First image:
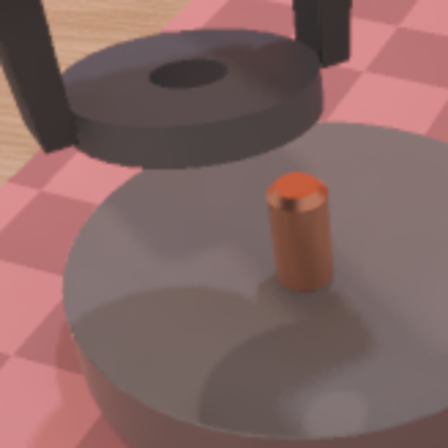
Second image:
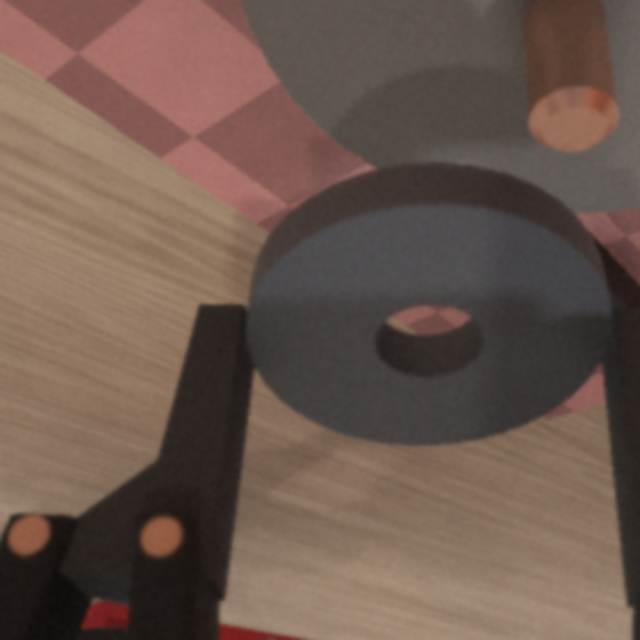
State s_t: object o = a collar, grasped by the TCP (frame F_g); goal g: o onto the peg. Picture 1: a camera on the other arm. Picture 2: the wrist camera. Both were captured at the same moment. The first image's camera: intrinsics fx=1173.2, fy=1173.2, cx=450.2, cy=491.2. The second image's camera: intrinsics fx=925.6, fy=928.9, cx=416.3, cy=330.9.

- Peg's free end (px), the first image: (296, 185)
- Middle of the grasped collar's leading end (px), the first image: (196, 114)
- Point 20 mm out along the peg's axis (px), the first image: (288, 104)
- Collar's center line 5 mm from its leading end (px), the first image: (191, 88)
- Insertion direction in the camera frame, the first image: [-0.02, 0.65, 0.76]
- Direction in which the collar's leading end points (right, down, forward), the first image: [0.03, 0.76, 0.64]
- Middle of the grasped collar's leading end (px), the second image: (427, 300)
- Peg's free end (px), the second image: (574, 129)
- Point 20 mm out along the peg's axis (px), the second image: (584, 234)
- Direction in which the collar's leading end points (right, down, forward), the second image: [-0.03, -0.75, 0.66]
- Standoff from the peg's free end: 28 mm
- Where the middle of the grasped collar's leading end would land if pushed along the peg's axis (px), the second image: (429, 153)
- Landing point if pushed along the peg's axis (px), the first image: (215, 231)

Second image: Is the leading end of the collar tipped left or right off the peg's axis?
Left

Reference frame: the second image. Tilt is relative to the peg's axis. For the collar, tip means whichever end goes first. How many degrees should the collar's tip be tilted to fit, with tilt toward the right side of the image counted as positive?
4°

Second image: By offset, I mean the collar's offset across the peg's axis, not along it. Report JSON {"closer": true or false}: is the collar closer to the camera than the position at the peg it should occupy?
{"closer": false}

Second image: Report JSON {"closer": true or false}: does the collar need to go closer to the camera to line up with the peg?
{"closer": true}

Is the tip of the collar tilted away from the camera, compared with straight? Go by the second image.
Yes

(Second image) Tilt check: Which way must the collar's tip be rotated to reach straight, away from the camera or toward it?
The tip must be rotated 9° toward the camera.

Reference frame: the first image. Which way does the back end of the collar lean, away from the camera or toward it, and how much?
Away from the camera, 10 degrees.

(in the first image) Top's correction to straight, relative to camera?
10° toward the camera.
